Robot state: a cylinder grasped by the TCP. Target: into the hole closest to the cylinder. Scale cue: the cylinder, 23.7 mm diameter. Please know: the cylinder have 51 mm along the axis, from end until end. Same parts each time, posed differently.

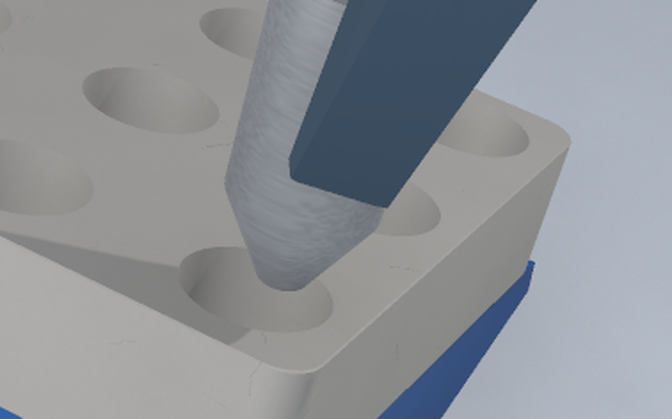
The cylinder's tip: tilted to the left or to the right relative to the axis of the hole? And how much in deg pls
0°
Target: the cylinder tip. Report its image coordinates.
[281, 275]
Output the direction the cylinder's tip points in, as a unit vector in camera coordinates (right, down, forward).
[-0.20, 0.72, 0.66]

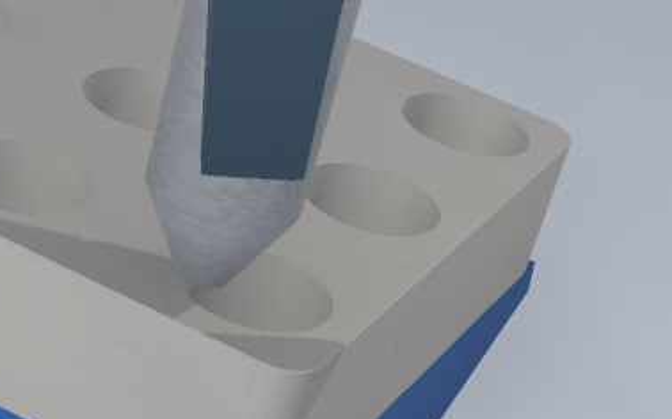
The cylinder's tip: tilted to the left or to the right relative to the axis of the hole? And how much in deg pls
0°
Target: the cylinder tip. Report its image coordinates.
[202, 274]
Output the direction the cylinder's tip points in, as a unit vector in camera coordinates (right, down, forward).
[-0.22, 0.78, 0.58]

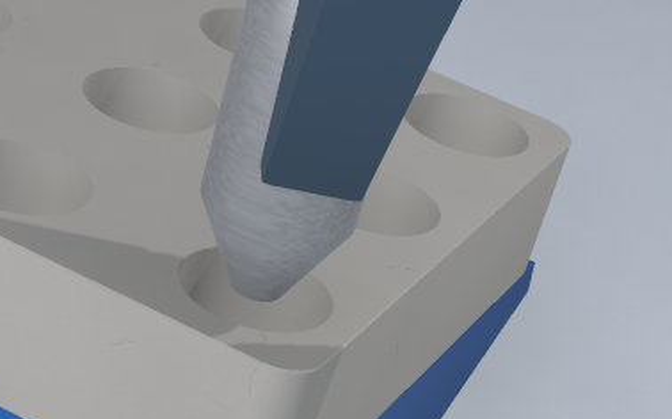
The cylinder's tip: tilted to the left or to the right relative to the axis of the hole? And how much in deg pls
0°
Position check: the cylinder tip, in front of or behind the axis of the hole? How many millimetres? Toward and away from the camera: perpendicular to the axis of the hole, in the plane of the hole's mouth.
0.0 mm
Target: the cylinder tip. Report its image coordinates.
[256, 287]
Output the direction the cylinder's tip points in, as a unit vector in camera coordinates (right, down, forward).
[-0.22, 0.78, 0.58]

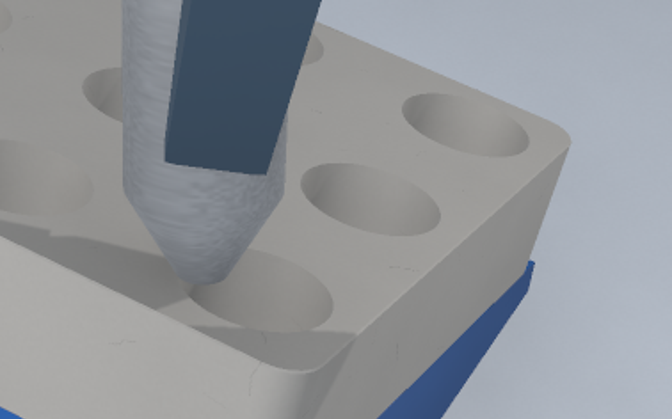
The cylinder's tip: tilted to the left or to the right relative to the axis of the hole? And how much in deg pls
12° right
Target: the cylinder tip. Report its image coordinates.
[202, 271]
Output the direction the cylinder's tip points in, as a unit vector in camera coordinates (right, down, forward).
[-0.02, 0.80, 0.60]

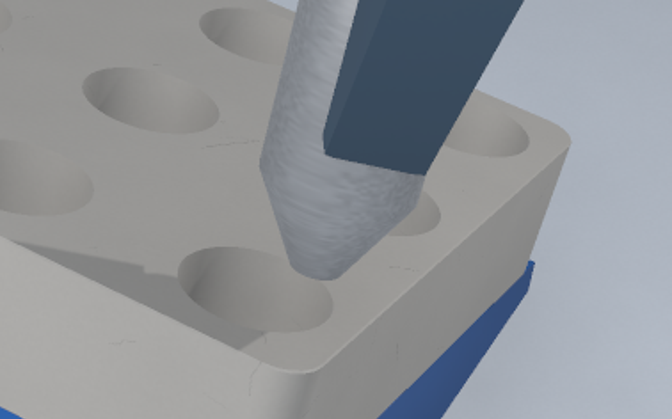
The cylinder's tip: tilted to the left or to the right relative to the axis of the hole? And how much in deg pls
1° right
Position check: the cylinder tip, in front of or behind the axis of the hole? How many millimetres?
2.4 mm in front
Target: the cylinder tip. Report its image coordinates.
[315, 267]
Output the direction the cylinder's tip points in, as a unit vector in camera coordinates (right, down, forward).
[-0.21, 0.80, 0.56]
